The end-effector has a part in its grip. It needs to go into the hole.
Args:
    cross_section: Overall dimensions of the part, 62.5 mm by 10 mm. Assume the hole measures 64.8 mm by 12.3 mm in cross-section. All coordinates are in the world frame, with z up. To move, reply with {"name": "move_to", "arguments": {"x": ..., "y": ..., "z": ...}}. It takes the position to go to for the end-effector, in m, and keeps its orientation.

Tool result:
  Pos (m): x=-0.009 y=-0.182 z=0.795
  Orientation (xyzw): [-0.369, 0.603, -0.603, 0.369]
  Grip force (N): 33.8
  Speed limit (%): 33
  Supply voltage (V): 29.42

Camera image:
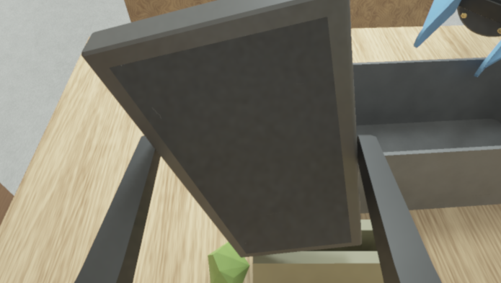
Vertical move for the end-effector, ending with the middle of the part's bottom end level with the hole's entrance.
{"name": "move_to", "arguments": {"x": -0.009, "y": -0.182, "z": 0.786}}
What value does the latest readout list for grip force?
33.8 N
